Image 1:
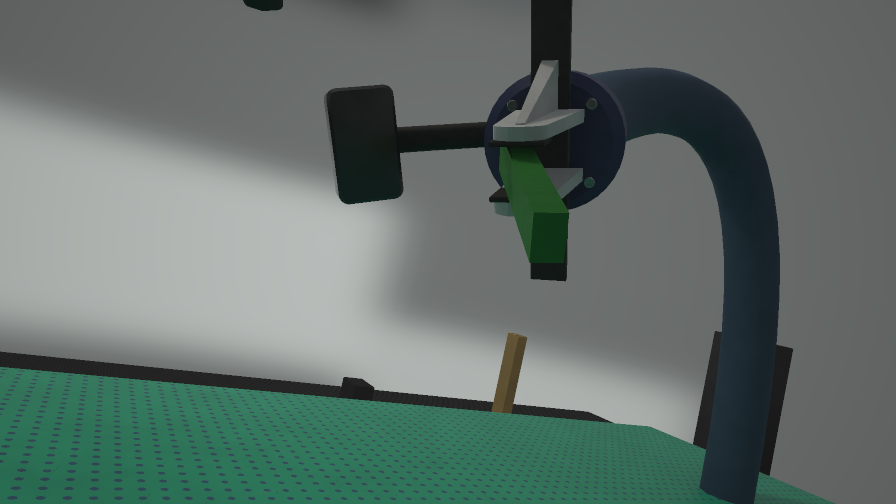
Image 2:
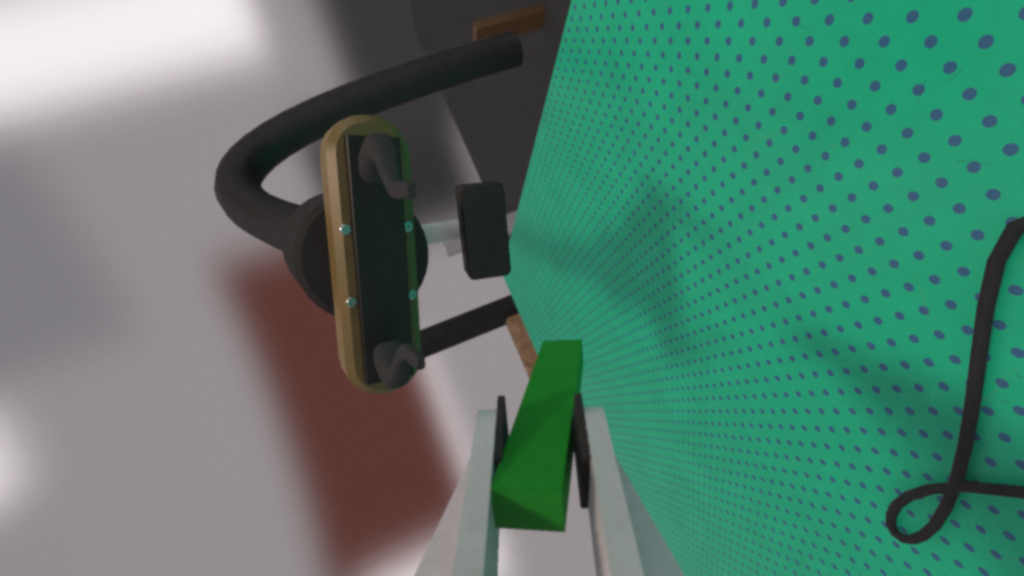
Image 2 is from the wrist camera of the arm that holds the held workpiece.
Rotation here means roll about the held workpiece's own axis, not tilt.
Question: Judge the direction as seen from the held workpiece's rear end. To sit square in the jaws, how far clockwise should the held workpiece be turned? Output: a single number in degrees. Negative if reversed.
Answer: 3
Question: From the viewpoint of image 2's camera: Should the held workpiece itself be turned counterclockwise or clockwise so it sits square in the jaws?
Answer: clockwise
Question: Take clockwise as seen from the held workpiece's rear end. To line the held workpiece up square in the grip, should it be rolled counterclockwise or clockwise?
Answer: clockwise
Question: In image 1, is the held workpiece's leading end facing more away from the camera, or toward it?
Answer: toward
